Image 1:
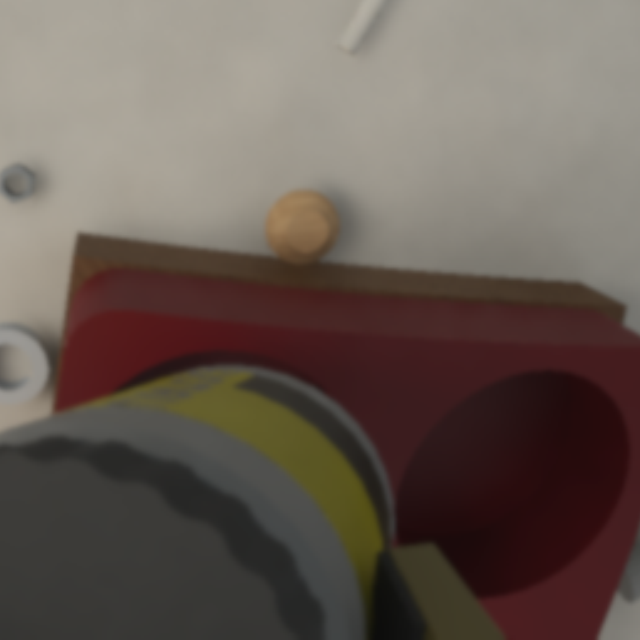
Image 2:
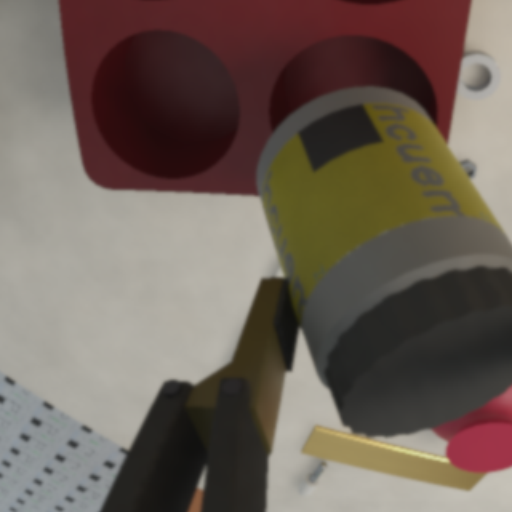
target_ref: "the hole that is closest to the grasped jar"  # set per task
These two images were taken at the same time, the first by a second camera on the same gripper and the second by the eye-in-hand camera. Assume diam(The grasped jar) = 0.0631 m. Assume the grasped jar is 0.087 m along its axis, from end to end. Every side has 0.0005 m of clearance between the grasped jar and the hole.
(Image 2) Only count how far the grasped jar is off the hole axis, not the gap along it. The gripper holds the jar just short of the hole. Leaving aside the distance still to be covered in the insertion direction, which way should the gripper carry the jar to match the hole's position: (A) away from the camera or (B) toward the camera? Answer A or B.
B
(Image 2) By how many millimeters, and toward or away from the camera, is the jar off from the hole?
5.2 mm away from the camera.
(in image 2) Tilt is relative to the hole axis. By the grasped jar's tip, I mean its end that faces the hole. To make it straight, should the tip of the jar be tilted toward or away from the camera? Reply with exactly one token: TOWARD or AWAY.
AWAY
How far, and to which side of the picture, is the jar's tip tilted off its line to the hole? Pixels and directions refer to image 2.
23° to the left
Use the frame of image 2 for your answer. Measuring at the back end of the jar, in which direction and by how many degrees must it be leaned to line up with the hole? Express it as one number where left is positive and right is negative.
+23°
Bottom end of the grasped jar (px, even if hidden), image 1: (231, 520)
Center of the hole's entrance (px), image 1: (215, 480)
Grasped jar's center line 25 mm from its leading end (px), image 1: (197, 556)
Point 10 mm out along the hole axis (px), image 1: (220, 501)
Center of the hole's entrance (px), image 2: (352, 116)
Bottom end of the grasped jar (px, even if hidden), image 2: (346, 162)
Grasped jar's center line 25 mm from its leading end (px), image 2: (370, 211)
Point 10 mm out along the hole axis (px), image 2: (350, 127)
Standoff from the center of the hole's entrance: 27.4 mm
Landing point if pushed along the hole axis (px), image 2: (352, 129)
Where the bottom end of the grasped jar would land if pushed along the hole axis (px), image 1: (217, 460)
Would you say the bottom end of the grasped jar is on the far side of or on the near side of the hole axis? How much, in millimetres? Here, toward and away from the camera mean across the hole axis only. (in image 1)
5.1 mm to the near side
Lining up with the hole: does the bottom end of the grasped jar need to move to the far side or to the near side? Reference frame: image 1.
Far side
